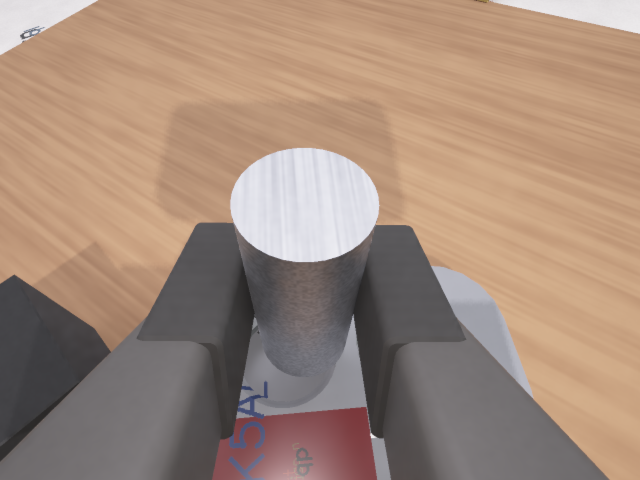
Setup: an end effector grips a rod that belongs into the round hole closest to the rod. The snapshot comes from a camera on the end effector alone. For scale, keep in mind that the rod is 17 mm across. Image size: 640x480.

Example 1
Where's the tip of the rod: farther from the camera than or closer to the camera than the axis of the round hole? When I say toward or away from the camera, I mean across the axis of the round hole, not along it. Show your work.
Leading end at [304, 334], round hole at [284, 353]
Gap along the axis ≈ 6.7 mm
Pushed straight in, it lands at [303, 345]
Its miss has a component of 6.1 px farther from the camera
Scale that way ≈ 4.6 px/mm
Offset = 6.1 / 4.6 = 1.3 mm
Answer: Farther

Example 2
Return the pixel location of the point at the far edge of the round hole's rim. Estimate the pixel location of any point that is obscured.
[283, 311]

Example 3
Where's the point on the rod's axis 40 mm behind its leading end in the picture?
[305, 206]

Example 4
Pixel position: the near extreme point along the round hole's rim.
[286, 399]

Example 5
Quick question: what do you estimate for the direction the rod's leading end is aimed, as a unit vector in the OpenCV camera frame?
[-0.04, 0.57, 0.82]

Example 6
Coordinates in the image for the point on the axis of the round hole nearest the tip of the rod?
[283, 341]

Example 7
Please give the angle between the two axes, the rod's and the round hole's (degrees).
0°
